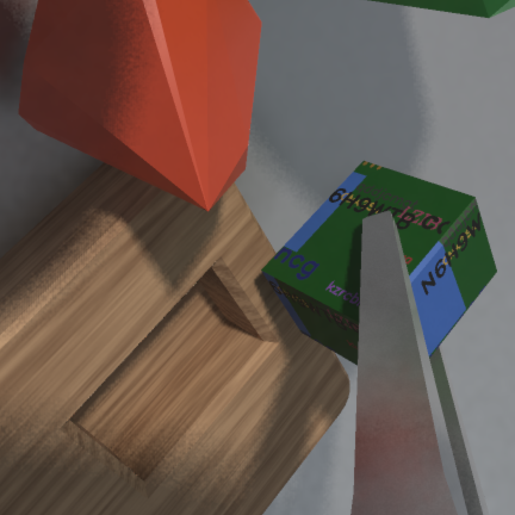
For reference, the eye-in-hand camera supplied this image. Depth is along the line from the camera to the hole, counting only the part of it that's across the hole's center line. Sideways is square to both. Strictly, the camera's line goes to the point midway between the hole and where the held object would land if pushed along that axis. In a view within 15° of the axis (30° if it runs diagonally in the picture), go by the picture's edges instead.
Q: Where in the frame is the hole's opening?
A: (183, 380)

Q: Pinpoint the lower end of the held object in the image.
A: (329, 246)

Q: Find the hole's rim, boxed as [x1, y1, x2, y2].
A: [75, 270, 270, 486]

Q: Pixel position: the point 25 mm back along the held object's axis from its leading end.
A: (426, 290)

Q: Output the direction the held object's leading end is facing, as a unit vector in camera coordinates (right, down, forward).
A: [-0.68, -0.31, 0.67]

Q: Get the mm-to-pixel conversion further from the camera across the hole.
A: 3.7

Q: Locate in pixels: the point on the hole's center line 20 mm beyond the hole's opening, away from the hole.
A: (253, 431)

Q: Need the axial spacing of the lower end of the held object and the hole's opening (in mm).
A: 4.9 mm

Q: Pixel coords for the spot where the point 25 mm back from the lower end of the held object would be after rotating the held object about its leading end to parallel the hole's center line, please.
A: (429, 290)

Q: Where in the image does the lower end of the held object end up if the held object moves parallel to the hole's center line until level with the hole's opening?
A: (312, 239)

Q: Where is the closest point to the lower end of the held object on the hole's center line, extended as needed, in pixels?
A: (199, 392)

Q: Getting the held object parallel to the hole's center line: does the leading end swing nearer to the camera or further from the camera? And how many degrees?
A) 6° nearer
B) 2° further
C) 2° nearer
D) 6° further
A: C

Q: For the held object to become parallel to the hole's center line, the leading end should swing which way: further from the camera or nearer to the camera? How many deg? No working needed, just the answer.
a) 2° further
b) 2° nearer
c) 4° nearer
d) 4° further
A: b

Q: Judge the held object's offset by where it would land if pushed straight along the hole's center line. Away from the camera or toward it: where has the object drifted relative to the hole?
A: Away from it

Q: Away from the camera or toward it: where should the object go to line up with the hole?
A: Toward it

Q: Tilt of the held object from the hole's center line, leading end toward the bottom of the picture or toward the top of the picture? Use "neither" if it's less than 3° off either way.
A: neither

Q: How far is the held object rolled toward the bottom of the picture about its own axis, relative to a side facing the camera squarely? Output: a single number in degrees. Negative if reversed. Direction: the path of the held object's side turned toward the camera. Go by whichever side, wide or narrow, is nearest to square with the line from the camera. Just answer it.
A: -27
